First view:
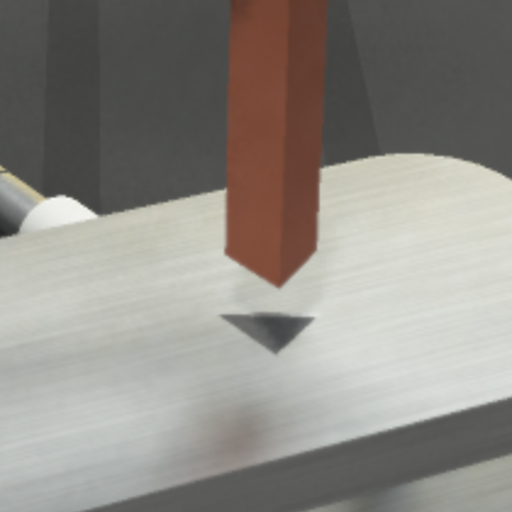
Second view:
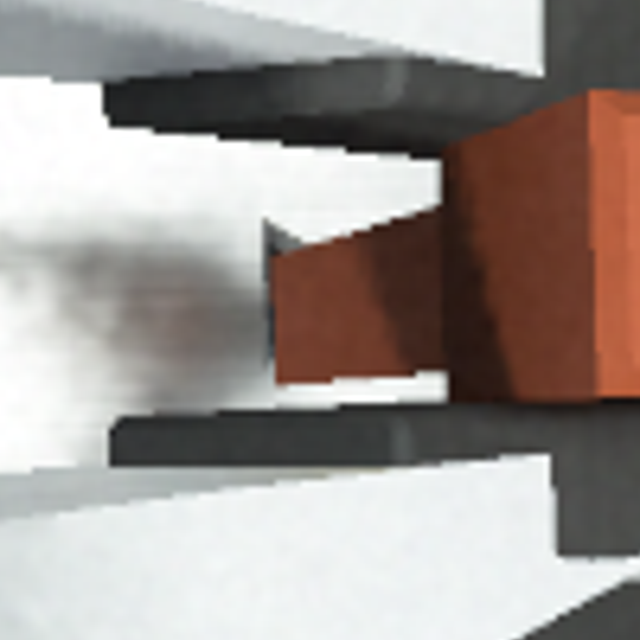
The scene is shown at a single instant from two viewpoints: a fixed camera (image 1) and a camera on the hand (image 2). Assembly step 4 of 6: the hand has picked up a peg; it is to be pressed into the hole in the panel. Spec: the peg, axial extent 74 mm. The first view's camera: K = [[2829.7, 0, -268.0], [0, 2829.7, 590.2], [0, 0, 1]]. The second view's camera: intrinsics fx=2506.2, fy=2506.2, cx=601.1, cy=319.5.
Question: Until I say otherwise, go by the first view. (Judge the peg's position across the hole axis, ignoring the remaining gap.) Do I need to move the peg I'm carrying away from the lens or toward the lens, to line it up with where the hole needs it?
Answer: I need to move it away from the lens.
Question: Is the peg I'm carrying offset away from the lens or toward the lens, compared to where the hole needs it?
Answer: It's offset toward the lens.
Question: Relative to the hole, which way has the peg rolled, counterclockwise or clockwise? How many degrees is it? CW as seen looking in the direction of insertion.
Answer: 0 degrees
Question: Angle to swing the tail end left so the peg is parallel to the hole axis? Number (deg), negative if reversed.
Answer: -4
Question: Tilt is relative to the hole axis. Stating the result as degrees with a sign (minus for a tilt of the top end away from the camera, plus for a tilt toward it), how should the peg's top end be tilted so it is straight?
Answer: -2°
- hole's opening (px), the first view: [269, 326]
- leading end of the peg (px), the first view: [273, 267]
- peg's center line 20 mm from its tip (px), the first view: [280, 59]
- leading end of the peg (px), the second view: [310, 321]
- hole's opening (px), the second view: [306, 291]
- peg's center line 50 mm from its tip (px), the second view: [549, 277]
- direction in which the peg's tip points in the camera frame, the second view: [-0.33, 0.04, 0.94]
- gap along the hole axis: 7 mm
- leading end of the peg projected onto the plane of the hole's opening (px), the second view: [277, 323]
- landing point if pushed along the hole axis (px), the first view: [264, 340]
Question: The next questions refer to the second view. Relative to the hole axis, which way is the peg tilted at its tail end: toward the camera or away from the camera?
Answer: toward
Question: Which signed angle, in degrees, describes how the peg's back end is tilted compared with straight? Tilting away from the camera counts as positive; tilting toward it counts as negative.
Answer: -5°
